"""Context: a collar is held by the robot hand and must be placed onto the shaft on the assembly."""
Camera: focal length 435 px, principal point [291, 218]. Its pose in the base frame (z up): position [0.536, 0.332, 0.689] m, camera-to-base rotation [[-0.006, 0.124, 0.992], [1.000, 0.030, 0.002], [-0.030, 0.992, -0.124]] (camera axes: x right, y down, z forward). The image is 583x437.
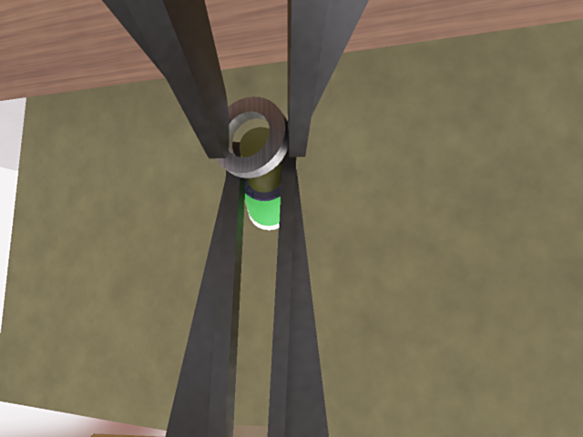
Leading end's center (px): [253, 140]
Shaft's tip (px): [260, 146]
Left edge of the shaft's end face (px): [239, 149]
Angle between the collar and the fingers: 20°
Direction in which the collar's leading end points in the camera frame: [0.33, 0.23, 0.91]
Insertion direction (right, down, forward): [-0.01, 0.26, 0.97]
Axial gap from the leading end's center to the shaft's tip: 4.2 mm
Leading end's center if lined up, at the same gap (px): [259, 140]
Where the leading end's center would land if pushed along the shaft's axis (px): [254, 146]
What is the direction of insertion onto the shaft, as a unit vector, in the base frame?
[0.99, 0.00, 0.14]
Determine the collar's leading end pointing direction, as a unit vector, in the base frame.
[0.93, 0.34, 0.10]
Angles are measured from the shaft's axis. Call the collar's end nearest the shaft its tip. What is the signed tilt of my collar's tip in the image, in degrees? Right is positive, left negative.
20°
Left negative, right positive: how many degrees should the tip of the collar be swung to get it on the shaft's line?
-20°
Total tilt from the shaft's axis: 20°
